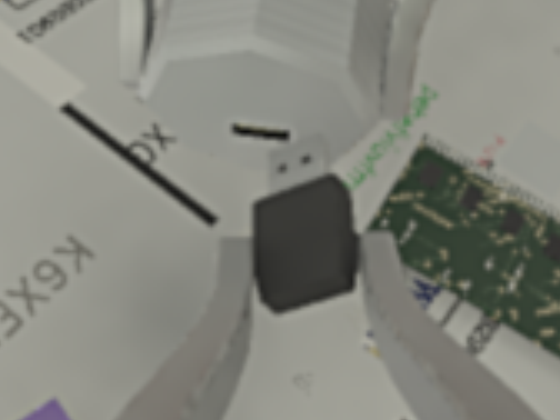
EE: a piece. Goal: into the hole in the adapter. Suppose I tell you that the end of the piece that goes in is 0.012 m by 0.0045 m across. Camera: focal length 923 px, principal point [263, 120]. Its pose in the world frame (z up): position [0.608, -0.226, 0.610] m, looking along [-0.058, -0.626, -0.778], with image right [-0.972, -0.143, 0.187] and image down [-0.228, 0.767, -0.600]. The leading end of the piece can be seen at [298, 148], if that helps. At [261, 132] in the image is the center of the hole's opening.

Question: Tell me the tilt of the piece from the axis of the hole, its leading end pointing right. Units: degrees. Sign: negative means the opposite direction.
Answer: -9
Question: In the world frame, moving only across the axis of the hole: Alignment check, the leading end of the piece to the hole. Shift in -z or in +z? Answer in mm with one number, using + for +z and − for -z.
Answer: -7
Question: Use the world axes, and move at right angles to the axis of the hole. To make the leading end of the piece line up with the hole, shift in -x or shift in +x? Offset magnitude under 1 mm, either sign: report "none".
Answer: +x
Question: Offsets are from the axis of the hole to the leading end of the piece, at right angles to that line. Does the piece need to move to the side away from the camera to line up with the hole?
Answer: Yes
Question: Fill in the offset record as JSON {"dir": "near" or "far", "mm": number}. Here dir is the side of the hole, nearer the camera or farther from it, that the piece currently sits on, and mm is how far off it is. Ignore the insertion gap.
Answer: {"dir": "near", "mm": 6}
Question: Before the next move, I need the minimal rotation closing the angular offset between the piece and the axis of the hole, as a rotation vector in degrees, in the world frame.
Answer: [-12, -1, -8]
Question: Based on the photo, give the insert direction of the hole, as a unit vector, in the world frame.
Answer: [0.00, -0.99, 0.13]
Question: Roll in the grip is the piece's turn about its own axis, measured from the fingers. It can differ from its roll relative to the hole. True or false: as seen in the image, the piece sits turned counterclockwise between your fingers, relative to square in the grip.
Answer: True
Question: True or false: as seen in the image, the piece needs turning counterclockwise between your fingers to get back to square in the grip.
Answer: False
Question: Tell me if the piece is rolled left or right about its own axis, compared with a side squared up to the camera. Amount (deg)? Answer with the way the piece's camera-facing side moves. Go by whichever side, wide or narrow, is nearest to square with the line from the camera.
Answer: left, 26°
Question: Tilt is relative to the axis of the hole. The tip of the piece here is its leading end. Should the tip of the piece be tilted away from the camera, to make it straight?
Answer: No
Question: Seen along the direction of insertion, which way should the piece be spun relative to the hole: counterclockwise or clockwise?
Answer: It should be spun clockwise.
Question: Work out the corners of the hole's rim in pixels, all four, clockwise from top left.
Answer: [231, 122], [290, 130], [290, 142], [232, 134]
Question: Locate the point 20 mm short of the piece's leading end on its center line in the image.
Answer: [303, 230]
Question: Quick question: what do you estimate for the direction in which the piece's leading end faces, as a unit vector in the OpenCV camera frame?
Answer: [-0.02, -0.74, 0.67]
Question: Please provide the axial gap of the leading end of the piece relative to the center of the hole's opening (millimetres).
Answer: 6 mm
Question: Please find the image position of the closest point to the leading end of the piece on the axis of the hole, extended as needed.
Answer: [256, 155]
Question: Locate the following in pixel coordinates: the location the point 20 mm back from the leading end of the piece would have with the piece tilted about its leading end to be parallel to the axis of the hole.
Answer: [283, 239]
